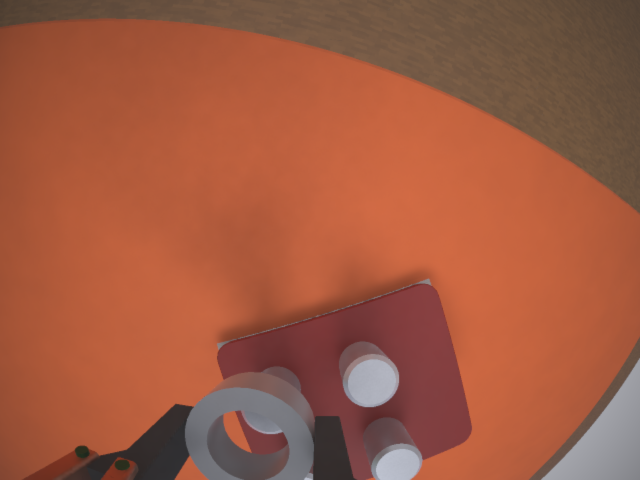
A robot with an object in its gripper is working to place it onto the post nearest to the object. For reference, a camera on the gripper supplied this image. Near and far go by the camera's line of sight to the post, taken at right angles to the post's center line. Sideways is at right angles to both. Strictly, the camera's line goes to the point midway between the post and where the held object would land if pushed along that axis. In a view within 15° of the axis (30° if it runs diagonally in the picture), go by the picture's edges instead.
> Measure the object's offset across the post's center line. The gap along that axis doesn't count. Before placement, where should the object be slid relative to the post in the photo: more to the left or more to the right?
It should be slid more to the right.
